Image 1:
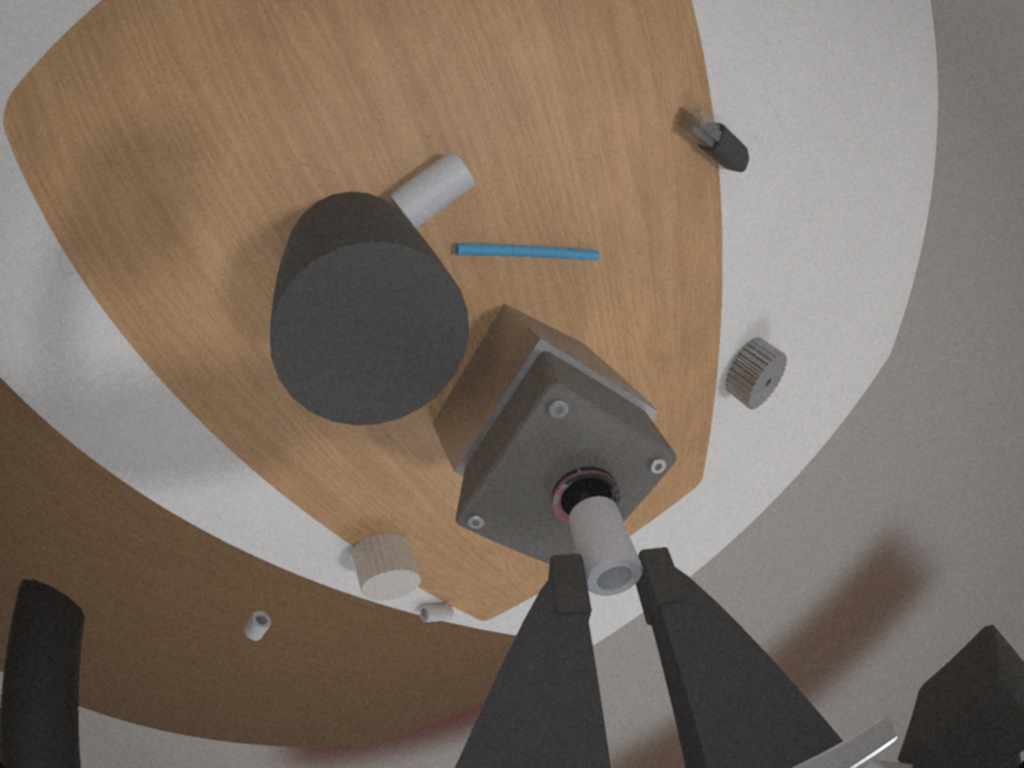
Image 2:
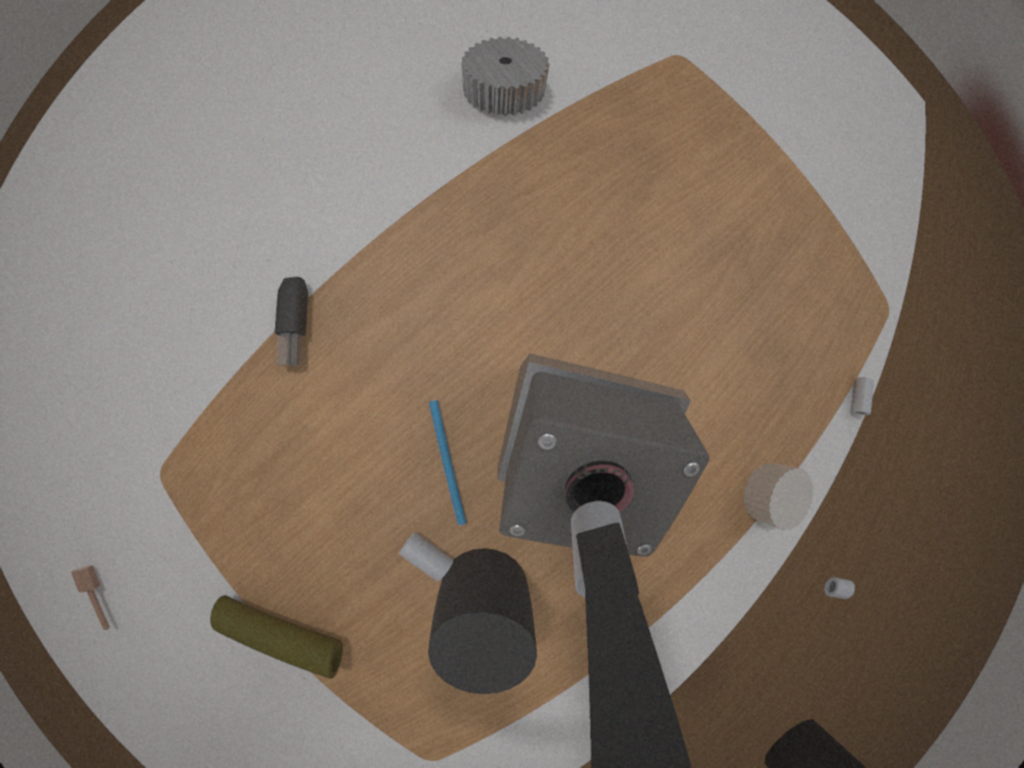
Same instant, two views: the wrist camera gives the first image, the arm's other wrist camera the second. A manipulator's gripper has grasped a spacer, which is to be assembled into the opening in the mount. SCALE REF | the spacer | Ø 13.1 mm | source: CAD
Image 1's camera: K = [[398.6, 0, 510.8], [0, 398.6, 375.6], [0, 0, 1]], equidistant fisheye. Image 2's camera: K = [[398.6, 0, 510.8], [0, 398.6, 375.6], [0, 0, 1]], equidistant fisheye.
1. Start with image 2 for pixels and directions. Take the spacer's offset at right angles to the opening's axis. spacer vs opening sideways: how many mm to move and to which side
2.2 mm, right
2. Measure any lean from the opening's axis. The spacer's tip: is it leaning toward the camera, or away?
away
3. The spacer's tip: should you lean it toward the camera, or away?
toward
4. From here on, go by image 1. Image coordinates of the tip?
(593, 516)
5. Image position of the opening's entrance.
(586, 501)
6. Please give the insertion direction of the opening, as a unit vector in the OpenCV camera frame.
[0.00, -0.33, 0.94]
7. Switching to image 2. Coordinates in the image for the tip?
(595, 520)
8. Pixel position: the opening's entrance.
(599, 495)
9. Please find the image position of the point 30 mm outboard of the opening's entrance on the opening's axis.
(613, 580)
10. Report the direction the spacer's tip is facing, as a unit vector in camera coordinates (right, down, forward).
[0.07, -0.37, 0.93]
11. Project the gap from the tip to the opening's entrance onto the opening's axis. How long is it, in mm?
9.5 mm
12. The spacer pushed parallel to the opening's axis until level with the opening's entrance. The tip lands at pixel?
(592, 496)
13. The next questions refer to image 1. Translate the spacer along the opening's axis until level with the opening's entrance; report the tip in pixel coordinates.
(587, 495)
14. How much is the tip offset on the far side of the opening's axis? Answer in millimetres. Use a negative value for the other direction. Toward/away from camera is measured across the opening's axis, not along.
-2.1
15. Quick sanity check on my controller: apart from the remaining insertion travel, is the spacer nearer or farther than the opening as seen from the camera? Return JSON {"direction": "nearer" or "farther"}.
{"direction": "nearer"}
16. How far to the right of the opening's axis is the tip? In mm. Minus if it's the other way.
0.7
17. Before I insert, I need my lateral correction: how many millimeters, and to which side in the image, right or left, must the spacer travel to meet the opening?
0.7 mm, left
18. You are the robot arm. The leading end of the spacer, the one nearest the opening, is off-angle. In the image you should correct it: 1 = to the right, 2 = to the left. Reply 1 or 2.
1
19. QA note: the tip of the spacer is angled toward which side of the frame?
Left
